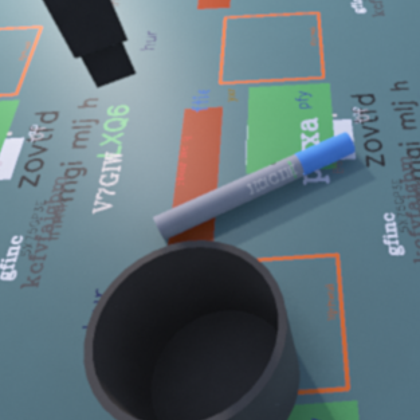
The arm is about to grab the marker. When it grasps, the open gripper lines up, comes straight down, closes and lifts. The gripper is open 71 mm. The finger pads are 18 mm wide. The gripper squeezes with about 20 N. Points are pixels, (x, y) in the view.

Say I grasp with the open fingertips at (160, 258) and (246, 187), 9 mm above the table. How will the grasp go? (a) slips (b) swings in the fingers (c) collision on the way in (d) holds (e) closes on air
c
